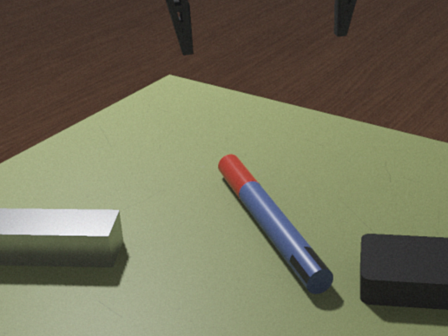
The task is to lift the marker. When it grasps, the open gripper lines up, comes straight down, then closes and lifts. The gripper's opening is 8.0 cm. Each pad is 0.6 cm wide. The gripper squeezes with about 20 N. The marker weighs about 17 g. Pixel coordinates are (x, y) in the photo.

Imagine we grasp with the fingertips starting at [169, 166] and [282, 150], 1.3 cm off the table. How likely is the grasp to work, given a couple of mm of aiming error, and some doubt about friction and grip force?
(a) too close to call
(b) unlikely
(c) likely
a
